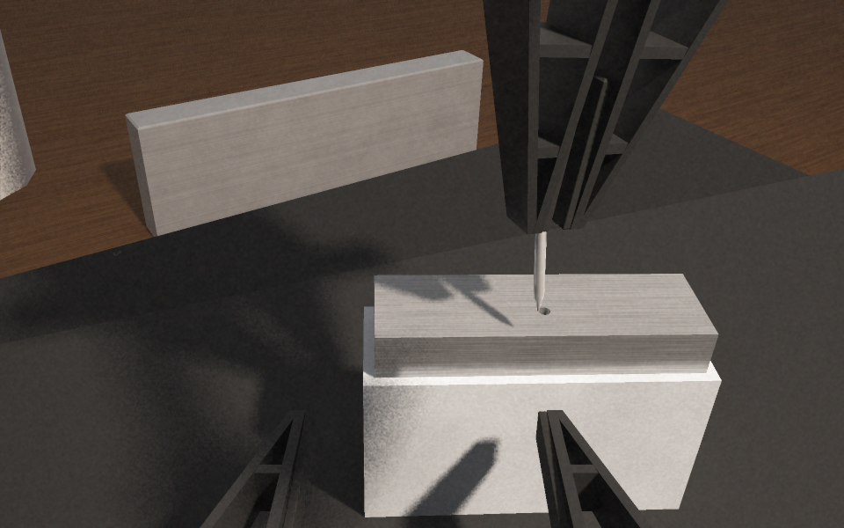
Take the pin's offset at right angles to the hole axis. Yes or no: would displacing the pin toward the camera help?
No

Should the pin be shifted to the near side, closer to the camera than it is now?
No

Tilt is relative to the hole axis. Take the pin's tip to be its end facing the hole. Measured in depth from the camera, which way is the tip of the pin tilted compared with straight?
Toward the camera

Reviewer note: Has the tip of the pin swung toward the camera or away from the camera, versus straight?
The tip has swung 18° toward the camera.

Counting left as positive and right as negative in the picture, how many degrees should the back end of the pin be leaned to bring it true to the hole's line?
-6°

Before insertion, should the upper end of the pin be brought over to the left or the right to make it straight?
right

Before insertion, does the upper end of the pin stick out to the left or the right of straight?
left

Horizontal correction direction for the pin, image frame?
right

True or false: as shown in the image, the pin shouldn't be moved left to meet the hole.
True

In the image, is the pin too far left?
Yes
